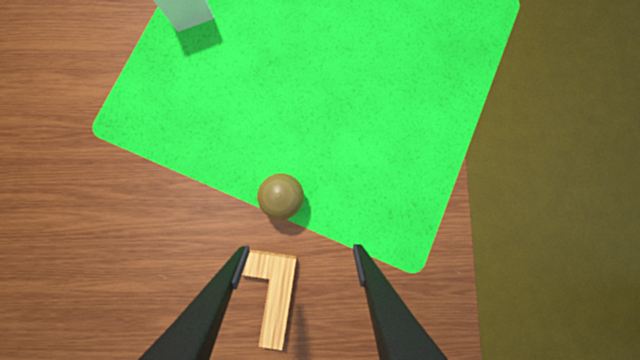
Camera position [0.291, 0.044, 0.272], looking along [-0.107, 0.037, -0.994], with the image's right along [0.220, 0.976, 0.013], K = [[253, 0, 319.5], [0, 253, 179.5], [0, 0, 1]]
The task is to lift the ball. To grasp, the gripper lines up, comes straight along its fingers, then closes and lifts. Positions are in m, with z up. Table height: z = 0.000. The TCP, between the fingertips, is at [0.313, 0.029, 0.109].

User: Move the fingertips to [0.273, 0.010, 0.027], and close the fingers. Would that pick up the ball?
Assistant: Yes

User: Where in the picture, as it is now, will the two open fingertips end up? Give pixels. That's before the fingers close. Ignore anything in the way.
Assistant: [245, 198] and [312, 197]

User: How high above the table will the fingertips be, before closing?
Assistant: 0.027 m

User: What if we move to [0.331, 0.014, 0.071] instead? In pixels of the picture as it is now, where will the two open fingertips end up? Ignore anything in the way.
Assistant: [248, 268] and [332, 266]

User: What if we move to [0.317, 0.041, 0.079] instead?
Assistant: [277, 244] and [363, 242]
